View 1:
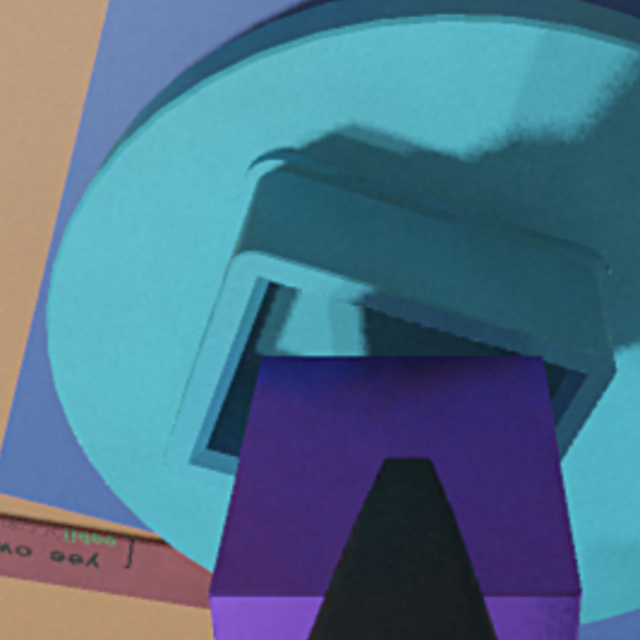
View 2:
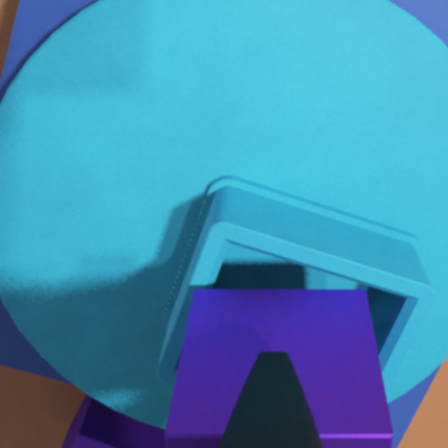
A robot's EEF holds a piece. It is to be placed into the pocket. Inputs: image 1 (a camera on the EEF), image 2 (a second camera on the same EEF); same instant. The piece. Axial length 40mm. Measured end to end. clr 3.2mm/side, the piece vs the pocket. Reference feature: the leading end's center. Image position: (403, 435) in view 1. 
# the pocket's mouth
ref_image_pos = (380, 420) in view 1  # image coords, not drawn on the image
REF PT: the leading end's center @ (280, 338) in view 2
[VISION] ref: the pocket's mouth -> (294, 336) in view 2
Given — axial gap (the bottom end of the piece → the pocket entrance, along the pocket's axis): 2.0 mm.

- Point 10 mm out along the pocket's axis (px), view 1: (376, 474)
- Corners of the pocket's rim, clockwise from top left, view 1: (267, 289), (571, 379), (478, 533), (202, 459)
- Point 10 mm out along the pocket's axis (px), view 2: (296, 364)
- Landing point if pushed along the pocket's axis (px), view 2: (280, 333)
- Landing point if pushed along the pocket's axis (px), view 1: (404, 425)

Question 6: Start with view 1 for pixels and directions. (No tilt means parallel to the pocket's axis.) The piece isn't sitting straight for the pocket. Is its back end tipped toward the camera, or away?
Toward

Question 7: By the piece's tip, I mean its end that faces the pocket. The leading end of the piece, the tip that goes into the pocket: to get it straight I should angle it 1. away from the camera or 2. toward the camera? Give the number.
2

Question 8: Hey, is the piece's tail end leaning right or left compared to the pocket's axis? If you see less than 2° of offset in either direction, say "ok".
ok

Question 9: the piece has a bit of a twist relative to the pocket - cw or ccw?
ccw

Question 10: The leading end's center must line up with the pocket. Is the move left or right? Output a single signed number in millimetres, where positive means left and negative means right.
3.7

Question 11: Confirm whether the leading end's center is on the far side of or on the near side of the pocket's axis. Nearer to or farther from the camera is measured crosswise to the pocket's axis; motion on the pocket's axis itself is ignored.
Far side

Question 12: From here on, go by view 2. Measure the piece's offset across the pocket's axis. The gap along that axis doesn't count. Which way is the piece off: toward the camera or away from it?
Toward the camera, 1.1 mm.

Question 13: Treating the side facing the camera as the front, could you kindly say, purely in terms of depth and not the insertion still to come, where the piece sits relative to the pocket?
In front of it

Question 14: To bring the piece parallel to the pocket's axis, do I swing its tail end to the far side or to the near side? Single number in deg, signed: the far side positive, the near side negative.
-5
